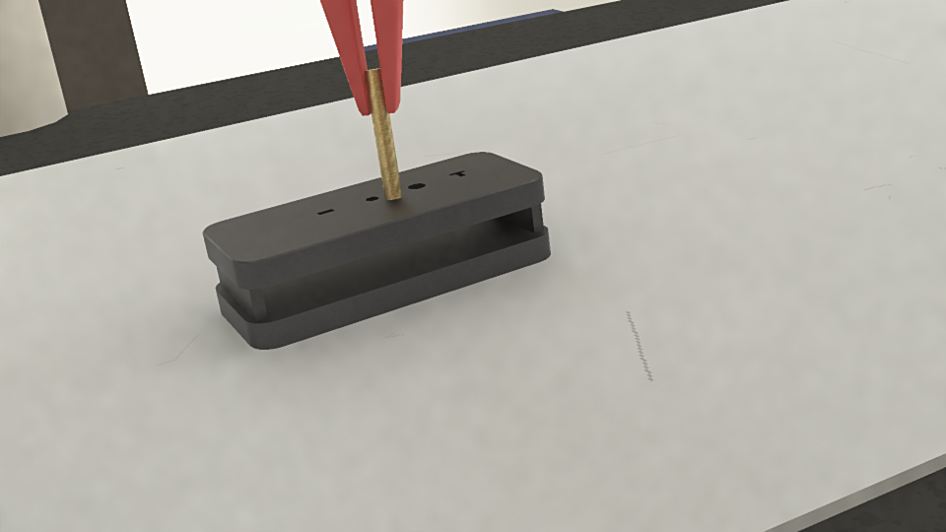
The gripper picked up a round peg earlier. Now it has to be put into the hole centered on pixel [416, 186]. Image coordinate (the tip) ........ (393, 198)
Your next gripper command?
Swing the round peg's top 9° toward the camera, pivoting on its tip. Shift the round peg 6.3 mm right and 8.6 mm away from the camera. Then guide it straight in.
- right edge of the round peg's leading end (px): (402, 196)
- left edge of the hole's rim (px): (407, 187)
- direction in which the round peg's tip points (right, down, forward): [0.14, 0.96, 0.23]
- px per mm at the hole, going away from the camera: 1.1
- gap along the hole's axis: 0.5 mm
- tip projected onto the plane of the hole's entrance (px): (394, 199)
